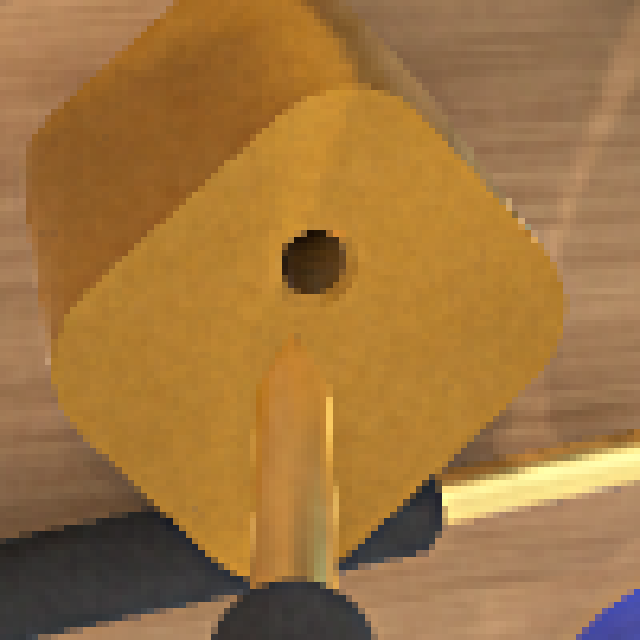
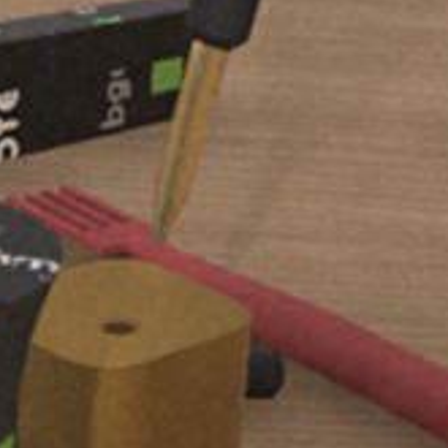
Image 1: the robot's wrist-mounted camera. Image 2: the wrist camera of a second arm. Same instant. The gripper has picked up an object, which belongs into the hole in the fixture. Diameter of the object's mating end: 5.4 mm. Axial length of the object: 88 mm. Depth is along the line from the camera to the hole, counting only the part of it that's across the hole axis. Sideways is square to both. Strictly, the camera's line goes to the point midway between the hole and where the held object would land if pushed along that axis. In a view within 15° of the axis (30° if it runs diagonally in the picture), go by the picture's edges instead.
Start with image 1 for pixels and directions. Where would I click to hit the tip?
(293, 338)
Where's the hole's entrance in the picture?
(315, 267)
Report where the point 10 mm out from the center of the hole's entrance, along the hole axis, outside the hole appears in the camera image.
(344, 329)
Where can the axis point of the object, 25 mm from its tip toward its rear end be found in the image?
(293, 557)
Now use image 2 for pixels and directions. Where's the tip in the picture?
(156, 243)
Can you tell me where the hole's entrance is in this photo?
(117, 325)
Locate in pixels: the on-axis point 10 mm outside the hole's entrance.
(120, 266)
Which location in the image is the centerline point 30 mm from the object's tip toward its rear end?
(210, 53)
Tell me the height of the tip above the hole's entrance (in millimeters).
15 mm
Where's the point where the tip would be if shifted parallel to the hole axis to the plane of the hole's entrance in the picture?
(151, 333)
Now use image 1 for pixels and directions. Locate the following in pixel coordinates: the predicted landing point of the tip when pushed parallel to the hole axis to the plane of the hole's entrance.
(254, 244)
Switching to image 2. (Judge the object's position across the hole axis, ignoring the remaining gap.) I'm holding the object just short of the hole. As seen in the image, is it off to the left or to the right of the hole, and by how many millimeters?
To the right, 5 mm
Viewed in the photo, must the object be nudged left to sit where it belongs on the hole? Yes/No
Yes
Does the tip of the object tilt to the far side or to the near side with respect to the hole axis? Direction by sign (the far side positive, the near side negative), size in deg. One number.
-1.3
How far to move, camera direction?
2 mm away from the camera.
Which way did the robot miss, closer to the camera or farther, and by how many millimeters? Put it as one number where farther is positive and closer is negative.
-2 mm
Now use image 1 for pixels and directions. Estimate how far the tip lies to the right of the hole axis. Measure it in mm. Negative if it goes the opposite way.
-4
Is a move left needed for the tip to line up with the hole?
No
